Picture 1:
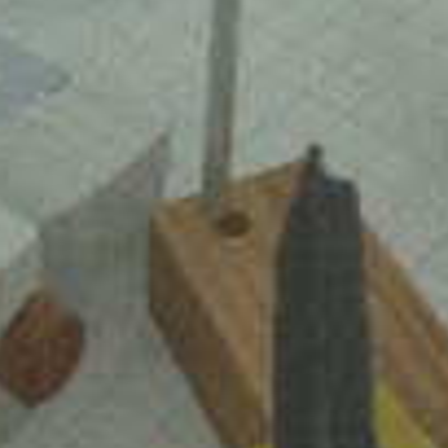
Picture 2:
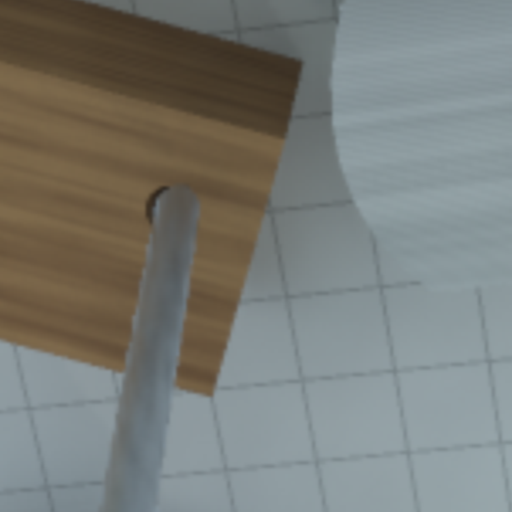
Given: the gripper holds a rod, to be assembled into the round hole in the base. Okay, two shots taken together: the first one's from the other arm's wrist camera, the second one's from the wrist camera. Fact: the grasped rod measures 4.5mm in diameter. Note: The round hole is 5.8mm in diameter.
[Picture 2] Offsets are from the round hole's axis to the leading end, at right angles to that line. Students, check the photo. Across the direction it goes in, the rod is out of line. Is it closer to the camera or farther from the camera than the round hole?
Closer
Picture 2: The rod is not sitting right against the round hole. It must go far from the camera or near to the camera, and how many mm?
Far from the camera, by 3.3 mm.
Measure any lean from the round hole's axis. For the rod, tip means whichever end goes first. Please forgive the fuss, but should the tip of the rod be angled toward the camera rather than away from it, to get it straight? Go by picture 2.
No
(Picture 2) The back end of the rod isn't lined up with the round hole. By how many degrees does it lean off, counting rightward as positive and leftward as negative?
+5°
